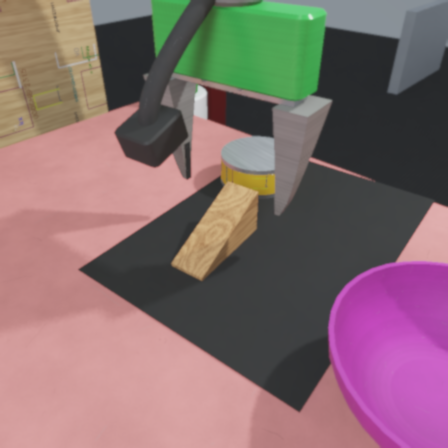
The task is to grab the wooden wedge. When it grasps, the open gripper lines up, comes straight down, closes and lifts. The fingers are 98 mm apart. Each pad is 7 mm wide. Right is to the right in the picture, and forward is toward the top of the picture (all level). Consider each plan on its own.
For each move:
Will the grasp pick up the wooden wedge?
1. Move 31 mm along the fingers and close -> Yes.
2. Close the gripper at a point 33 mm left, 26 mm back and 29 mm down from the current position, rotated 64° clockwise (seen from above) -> No.
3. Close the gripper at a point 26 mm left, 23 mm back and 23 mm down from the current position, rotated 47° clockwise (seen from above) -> No.
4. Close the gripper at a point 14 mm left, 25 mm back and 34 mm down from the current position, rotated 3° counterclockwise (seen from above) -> Yes.
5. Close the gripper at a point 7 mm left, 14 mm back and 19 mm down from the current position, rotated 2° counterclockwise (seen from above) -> Yes.
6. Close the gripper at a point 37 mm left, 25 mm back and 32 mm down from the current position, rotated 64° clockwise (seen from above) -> No.
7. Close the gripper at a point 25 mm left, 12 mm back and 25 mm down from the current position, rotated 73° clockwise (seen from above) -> No.
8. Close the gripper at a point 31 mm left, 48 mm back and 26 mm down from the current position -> No.
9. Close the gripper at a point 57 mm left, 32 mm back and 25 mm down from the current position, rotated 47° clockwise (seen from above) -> No.
